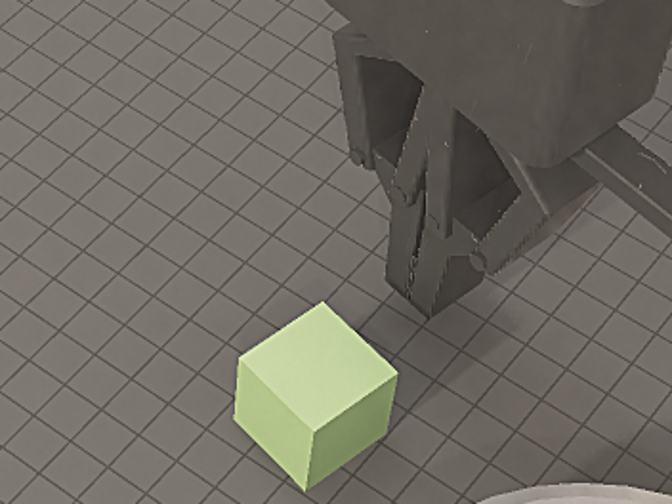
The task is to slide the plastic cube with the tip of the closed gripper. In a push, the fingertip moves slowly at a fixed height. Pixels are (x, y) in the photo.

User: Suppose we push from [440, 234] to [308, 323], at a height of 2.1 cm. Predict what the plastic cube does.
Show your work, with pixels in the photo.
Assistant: In the photo, it goes mostly left.
The center of mass is at [314, 396]. Projected to the push's height, it's at [316, 378].
The push's line passes above the center of mass.
Pushing left, above the center of mass, turns it counterclockwise.
Answer: It slides, and turns counterclockwise by about 20° (seen from above).
